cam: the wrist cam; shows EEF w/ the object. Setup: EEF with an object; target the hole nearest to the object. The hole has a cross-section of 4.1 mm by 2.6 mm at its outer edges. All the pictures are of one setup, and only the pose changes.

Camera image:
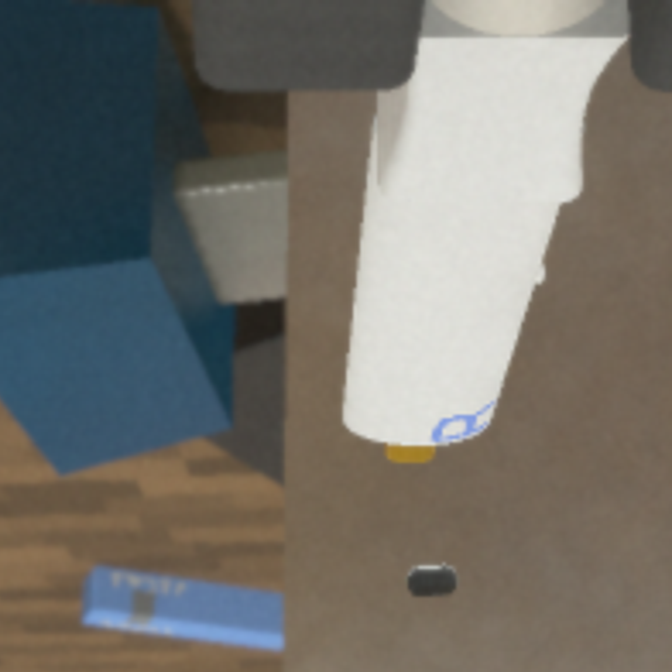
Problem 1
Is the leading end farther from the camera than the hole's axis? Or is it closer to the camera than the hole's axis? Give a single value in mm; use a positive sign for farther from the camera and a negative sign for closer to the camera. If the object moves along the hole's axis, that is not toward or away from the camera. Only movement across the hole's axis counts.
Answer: 3.1
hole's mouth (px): (431,580)
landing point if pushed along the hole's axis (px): (429,547)

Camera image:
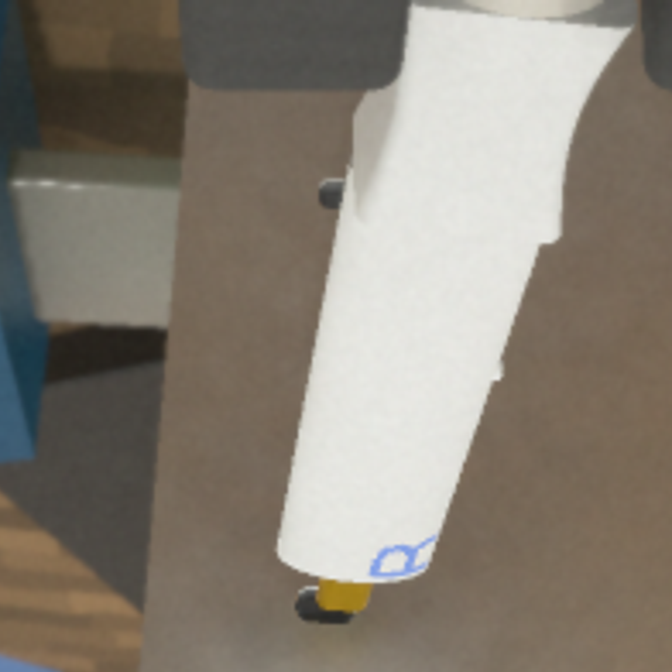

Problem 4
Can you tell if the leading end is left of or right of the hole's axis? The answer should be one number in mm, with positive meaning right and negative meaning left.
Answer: 1.0
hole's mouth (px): (325,605)
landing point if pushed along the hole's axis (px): (339,606)

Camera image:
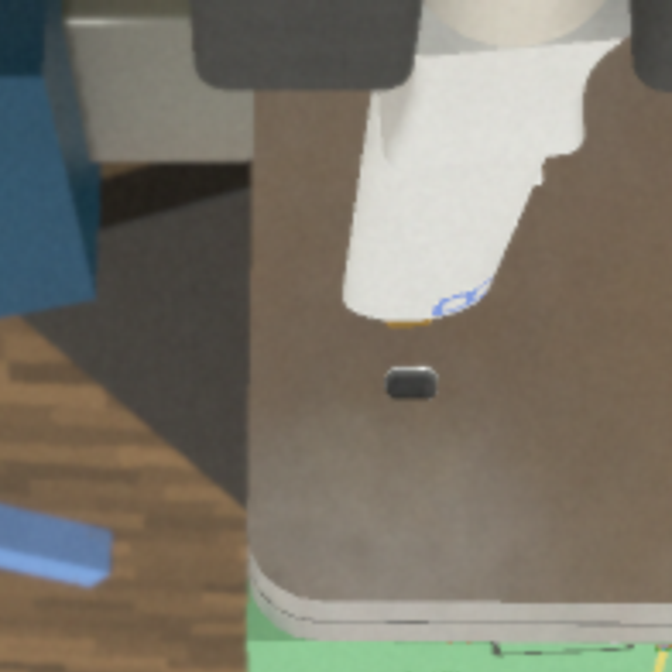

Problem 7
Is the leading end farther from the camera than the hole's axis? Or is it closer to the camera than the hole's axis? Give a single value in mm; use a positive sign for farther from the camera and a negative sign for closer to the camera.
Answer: 1.1

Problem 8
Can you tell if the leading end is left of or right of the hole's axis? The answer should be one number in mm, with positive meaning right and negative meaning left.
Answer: -1.2
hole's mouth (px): (411,383)
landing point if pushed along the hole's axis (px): (398,368)

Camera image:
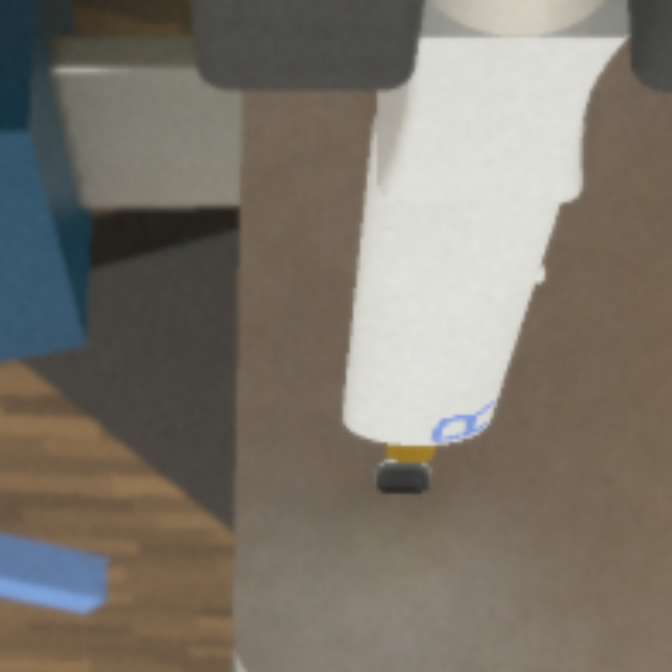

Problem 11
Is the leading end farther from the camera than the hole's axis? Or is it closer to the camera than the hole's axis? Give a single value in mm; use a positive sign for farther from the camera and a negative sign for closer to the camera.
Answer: 0.0

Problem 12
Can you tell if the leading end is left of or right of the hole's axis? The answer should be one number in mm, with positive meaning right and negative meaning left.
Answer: 0.0
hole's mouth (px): (403,477)
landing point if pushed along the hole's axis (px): (403,477)

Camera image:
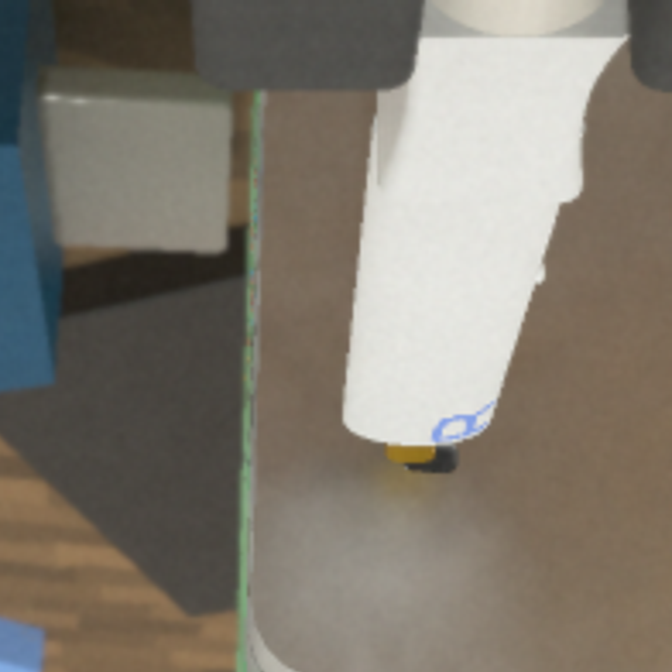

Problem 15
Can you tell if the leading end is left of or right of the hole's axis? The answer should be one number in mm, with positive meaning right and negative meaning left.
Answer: -1.6
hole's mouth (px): (430,455)
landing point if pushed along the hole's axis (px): (408,453)

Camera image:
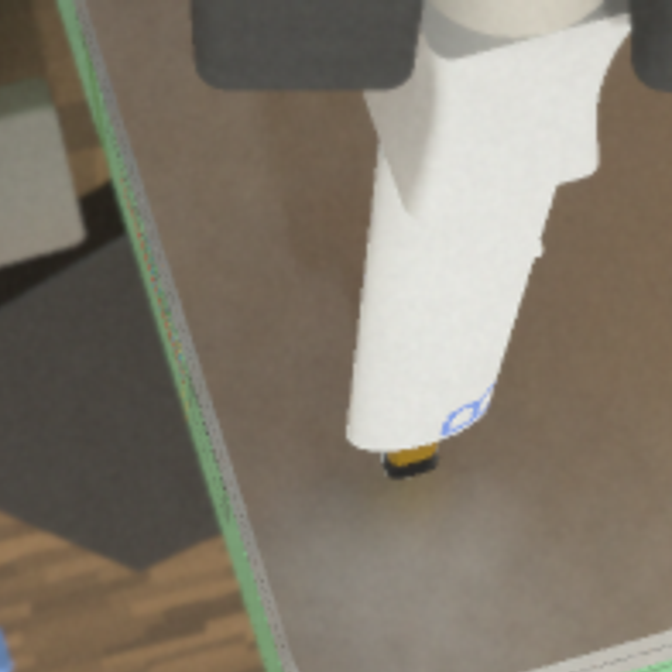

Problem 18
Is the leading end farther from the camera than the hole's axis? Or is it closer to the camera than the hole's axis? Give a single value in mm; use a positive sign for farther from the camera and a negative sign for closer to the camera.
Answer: -0.1

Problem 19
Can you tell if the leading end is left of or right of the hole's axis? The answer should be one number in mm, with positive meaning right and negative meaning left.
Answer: -0.1
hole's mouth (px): (410,458)
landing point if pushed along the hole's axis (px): (408,459)

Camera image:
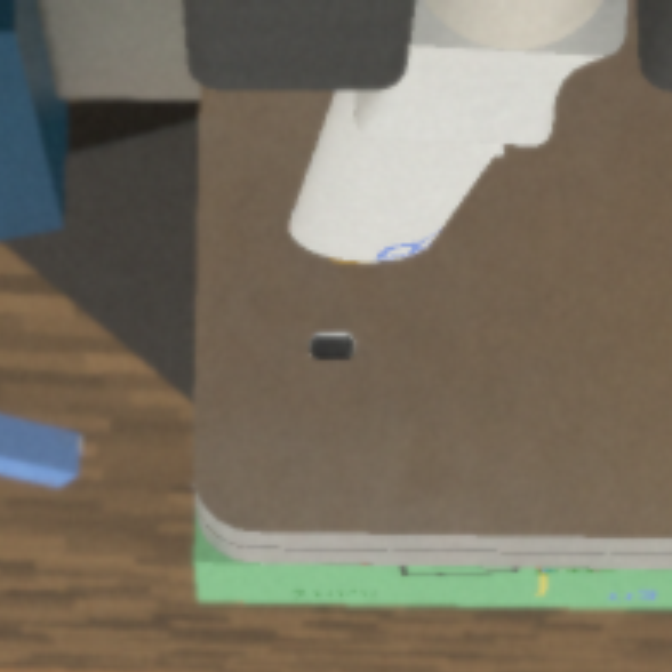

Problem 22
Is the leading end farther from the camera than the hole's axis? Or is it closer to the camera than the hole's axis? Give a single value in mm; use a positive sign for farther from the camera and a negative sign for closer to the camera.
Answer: -6.2
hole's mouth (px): (332,346)
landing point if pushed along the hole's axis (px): (327,408)

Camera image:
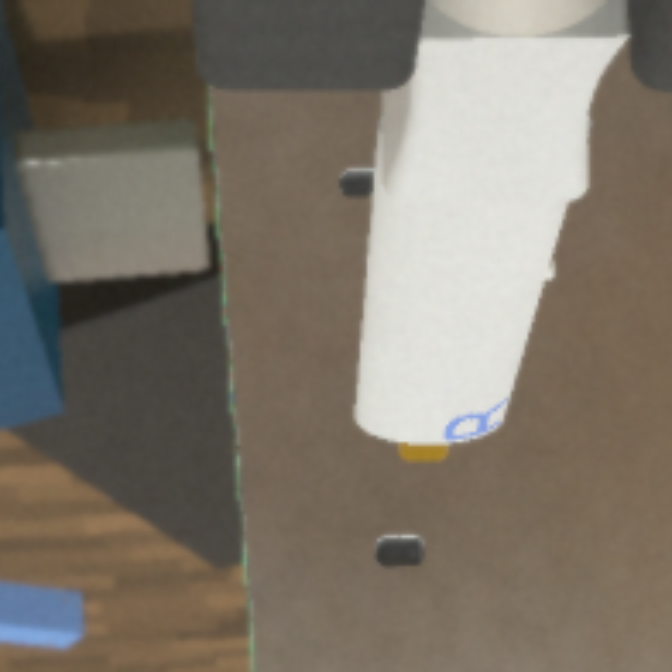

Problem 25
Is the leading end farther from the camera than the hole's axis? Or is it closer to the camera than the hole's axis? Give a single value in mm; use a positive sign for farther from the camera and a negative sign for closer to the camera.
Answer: 1.4
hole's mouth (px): (400,551)
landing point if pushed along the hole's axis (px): (402,535)
